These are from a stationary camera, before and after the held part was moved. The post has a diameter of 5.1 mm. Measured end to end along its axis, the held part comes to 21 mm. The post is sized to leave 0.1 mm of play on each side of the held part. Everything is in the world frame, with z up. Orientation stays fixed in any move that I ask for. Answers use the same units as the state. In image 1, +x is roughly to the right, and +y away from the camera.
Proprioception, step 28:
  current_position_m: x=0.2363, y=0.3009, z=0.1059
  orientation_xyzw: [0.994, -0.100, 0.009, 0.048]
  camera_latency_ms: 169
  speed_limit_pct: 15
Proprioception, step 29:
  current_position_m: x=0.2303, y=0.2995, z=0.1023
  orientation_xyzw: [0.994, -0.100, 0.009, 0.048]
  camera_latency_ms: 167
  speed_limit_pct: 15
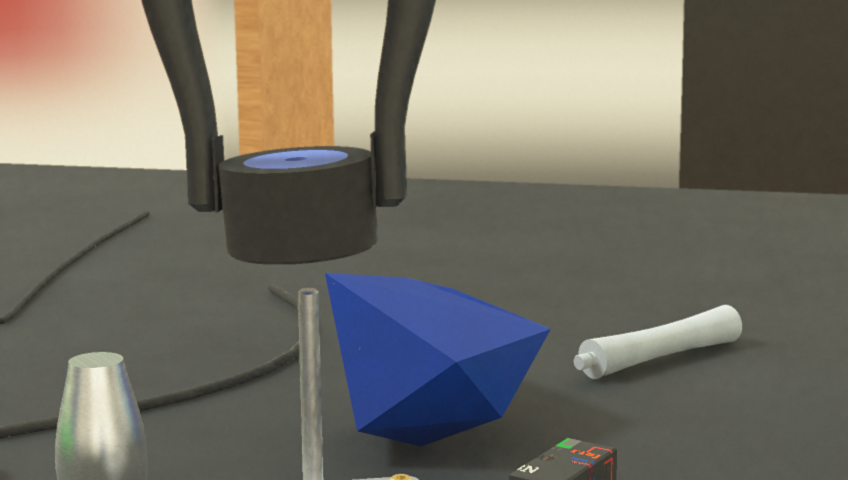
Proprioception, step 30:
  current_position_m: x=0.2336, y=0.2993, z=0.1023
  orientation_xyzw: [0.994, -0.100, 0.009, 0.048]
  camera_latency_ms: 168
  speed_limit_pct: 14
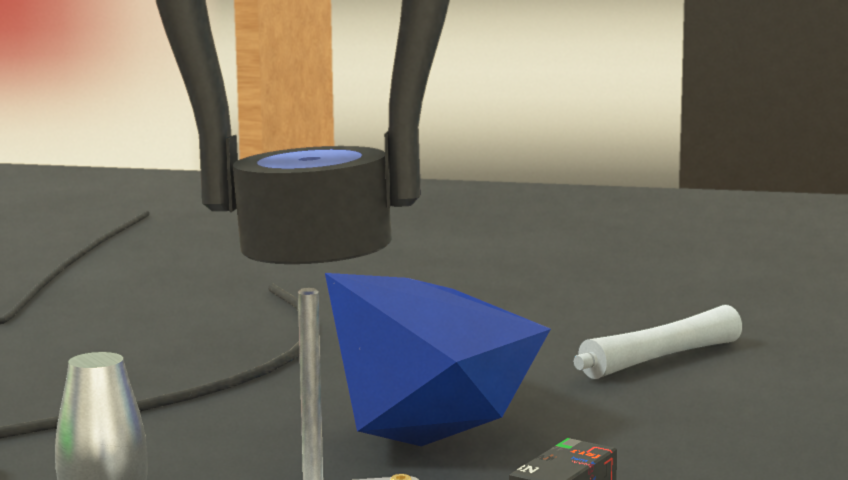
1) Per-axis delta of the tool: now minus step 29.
x=0.0033, y=-0.0002, z=0.0000
